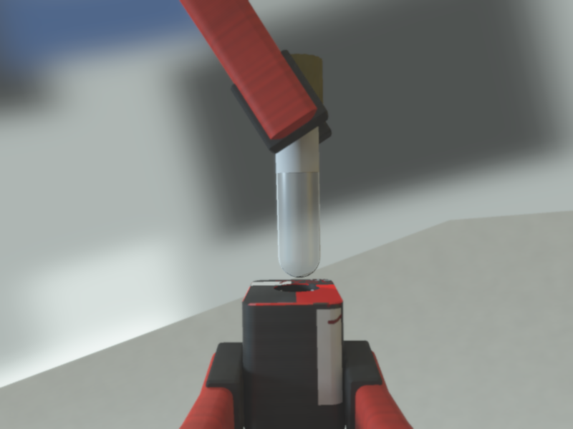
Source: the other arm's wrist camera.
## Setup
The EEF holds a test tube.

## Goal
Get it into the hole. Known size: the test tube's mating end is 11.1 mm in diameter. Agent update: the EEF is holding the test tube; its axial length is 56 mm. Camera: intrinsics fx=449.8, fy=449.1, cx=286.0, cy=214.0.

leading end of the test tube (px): (299, 276)
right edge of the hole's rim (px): (320, 287)
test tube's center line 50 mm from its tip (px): (295, 85)
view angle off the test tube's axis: 78 degrees
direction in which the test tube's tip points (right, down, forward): [0.02, 1.00, 0.07]
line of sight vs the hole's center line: 80 degrees
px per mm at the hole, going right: 3.7
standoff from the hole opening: 3.0 mm
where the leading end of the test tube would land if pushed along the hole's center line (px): (300, 288)
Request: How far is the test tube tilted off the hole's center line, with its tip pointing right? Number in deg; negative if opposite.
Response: 0
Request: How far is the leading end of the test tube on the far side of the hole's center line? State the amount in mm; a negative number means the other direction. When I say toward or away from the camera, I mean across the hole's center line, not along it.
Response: -1.1
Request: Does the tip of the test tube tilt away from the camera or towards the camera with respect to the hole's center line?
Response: away
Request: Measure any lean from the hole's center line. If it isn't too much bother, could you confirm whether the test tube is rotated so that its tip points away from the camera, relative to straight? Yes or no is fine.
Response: Yes
